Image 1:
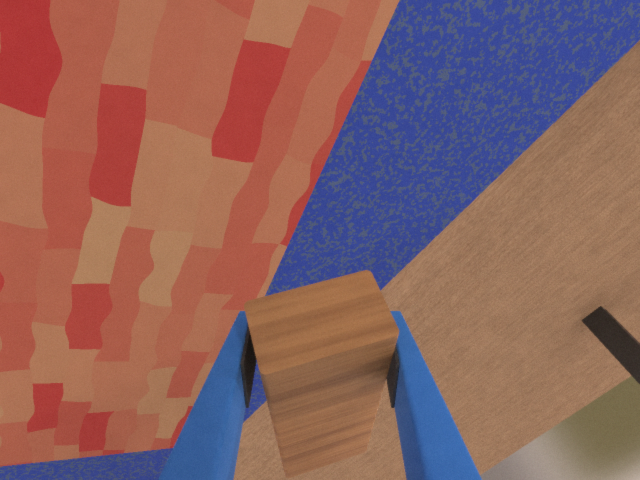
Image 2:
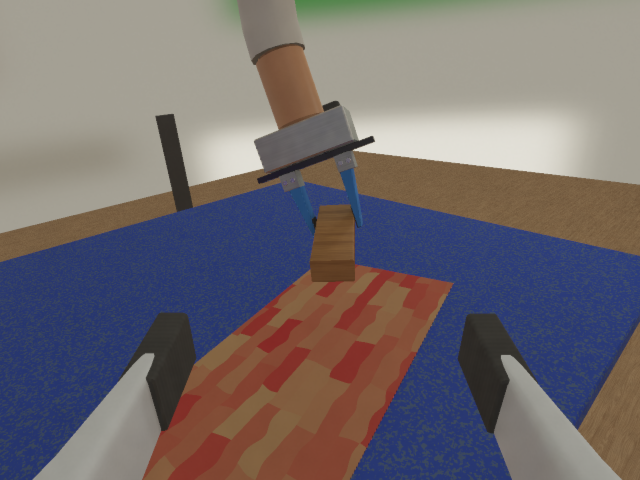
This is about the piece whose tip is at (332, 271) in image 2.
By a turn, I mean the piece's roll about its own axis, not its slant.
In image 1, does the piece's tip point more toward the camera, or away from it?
away
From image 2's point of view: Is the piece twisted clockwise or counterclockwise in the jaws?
clockwise
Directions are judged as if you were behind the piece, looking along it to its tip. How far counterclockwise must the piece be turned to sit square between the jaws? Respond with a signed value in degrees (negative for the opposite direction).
-17
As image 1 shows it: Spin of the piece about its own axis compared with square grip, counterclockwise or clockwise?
counterclockwise
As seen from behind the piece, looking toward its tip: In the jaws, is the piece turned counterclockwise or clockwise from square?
counterclockwise
